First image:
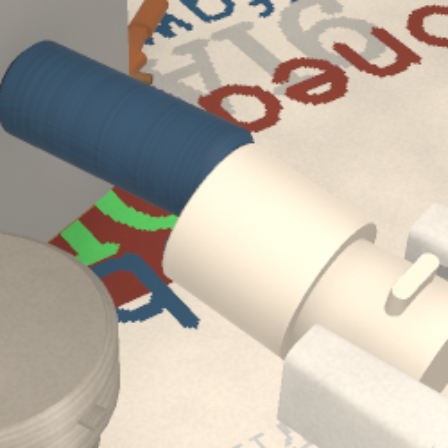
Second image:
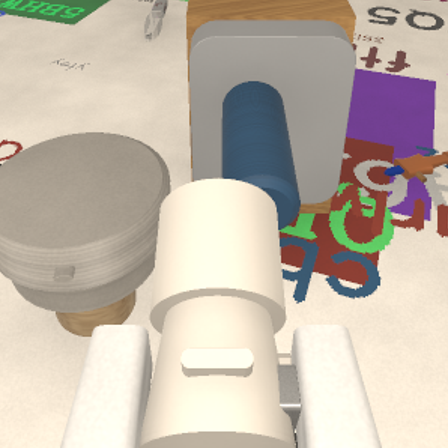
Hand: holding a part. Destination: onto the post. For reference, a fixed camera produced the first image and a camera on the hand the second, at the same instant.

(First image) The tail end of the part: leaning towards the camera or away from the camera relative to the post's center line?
away
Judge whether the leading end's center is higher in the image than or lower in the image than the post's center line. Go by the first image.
lower
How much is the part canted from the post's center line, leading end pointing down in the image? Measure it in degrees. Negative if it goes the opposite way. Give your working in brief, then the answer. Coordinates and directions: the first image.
Leading end at [211, 209]
30 mm back along its center line: [359, 312]
If it were straight, that would be at [364, 284]
The difference has a component of 28.4 px down in the image
At about 6.37 px/mm, that's 28.4 / 6.37 = 4.5 mm
Its tail end leans asin(4.5 / 30) = 9° that way, so its leading end points up in the image
So: -9
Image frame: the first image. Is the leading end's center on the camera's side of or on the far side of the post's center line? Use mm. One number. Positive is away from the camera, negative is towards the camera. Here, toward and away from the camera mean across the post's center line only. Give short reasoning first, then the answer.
The first image: leading end at [211, 209], post at [232, 182]
The second image: leading end at [218, 213], post at [261, 211]
Let g be the gap along the axis, d the offset away from the first image's camera, and s the offset downward in the first image
s ≈ 5.6 mm
In the first image it looks -1.2 mm out along the axis: 0.89 g + 0.45 d = -1.2
In the second image it looks -9.6 mm across the axis (right is positive): 0.62 d - 0.78 s = -9.6
Solving: g = 2.9 mm, d = -8.4 mm
So: -8.4
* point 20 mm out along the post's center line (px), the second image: [267, 282]
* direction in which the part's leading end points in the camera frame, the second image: [0.00, -0.68, 0.73]
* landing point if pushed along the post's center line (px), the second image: [218, 204]
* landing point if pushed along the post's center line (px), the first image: [197, 202]
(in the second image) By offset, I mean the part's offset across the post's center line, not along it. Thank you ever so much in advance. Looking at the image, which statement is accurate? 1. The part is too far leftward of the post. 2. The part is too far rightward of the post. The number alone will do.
1
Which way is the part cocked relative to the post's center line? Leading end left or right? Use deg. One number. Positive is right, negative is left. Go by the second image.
0
